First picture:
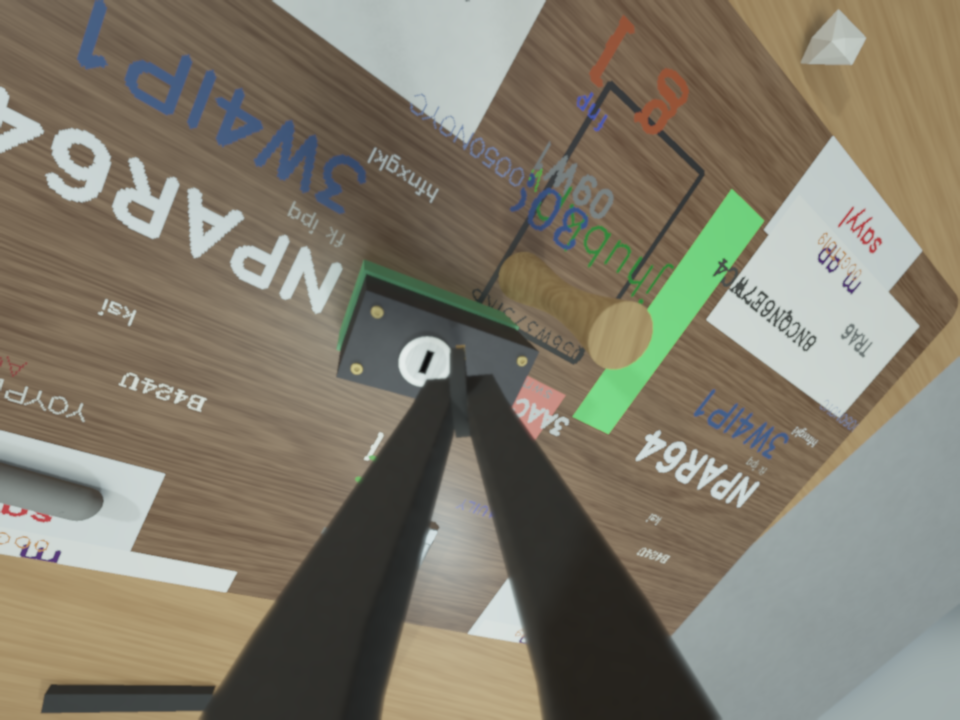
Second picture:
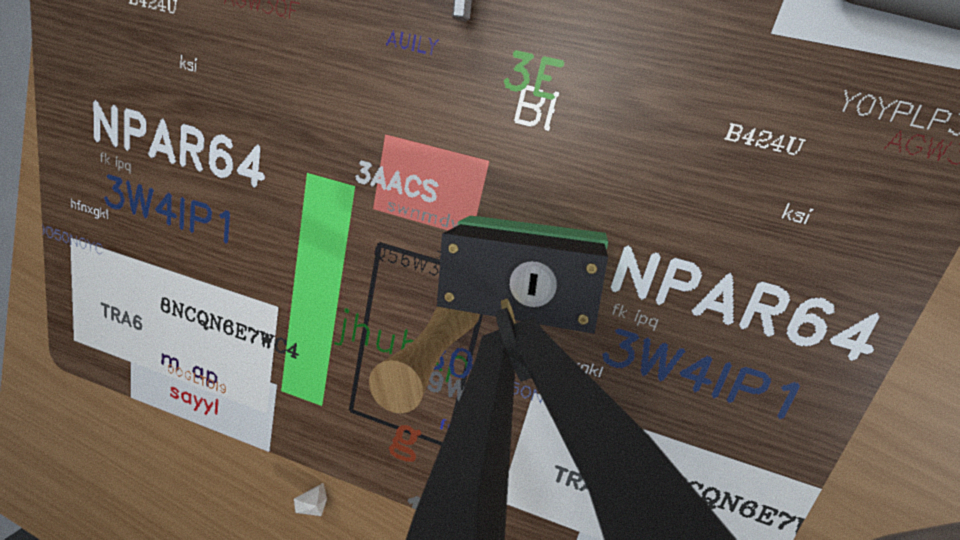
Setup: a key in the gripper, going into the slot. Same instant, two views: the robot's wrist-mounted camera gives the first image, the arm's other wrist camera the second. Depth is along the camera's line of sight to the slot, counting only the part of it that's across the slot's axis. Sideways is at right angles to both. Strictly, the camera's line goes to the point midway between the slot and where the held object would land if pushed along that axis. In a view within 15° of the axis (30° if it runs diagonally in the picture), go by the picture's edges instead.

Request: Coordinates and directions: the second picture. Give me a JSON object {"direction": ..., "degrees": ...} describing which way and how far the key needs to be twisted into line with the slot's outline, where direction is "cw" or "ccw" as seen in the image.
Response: {"direction": "cw", "degrees": 28}
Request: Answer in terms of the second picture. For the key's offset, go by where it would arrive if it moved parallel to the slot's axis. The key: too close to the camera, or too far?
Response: Too far
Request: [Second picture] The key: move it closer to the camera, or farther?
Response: Closer
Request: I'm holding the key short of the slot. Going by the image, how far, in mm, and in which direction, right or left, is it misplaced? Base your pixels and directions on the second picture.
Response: 5.3 mm, left
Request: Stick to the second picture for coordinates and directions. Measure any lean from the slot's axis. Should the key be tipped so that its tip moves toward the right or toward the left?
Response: Its tip should move toward the right.
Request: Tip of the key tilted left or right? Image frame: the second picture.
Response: Left
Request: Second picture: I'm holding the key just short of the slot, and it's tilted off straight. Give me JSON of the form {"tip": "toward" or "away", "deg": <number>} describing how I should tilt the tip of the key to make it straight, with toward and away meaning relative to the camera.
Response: {"tip": "toward", "deg": 5}
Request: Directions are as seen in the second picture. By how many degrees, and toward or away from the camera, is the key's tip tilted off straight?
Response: 5 degrees, away from the camera.
